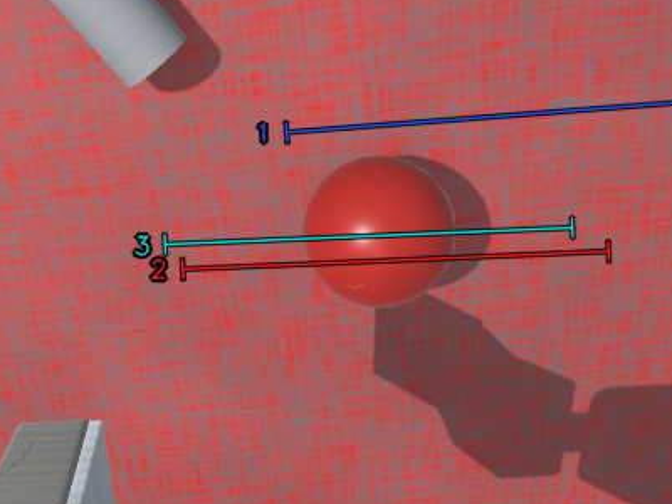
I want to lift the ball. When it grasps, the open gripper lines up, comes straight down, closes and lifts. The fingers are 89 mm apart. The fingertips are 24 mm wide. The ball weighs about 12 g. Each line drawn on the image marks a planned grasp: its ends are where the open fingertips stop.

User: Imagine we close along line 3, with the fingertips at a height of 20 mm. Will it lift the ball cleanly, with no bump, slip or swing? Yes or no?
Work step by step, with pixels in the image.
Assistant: Open fingertips: (165, 244) and (572, 227)
Way in: clear.
The fingers overlap it by 14 mm from their tips.
Width at the pads: 32 mm
Once gripped, the pads press on it about 10° from head-on.
Weight: about 12 g
Center of mass: (378, 231), 0 mm horizontally from the middle of where it's gripped
The pads can hold that.
Answer: Yes
